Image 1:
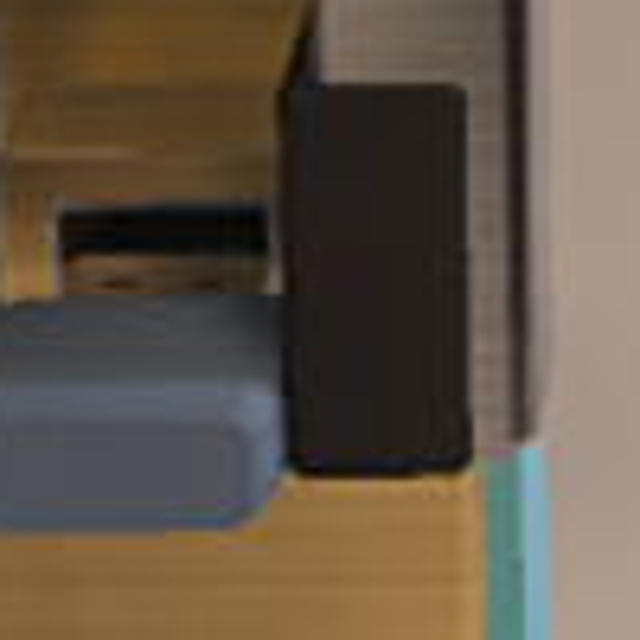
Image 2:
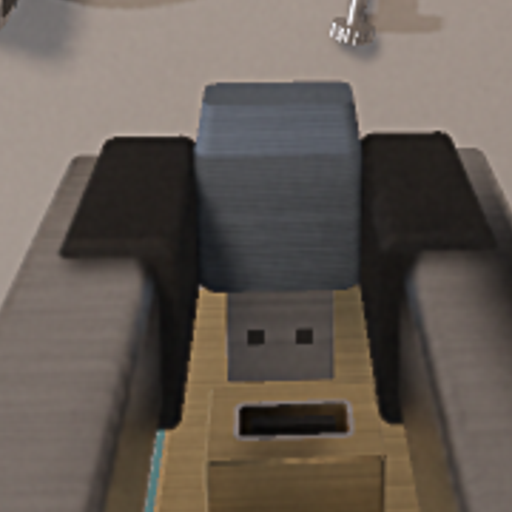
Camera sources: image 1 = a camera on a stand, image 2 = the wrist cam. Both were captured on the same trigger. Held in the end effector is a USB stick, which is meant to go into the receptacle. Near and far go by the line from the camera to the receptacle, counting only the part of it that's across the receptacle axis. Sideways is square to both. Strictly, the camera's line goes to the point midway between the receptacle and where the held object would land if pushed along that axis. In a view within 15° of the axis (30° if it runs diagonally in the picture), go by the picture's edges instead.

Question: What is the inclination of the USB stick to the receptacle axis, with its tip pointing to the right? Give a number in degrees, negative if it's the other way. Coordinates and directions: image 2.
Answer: 0

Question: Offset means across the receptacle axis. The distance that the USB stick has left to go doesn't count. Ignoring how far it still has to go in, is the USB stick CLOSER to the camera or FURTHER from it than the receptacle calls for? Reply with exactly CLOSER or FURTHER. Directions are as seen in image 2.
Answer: FURTHER

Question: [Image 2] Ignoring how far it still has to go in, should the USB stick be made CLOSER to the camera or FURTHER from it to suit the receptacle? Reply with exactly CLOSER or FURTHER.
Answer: CLOSER
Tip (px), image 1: (177, 290)
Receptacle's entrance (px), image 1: (163, 248)
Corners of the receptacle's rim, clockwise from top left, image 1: (57, 210), (267, 206), (269, 287), (60, 291)
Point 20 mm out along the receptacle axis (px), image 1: (122, 353)
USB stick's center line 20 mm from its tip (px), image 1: (136, 398)
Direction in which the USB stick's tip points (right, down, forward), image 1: [-0.06, -0.17, 0.98]
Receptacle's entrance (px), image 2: (293, 419)
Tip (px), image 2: (280, 369)
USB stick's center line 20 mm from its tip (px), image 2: (279, 207)
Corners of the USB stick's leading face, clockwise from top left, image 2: (229, 358), (331, 355), (333, 381), (227, 384)
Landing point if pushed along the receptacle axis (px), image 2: (280, 415)
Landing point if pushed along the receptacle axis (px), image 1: (188, 260)
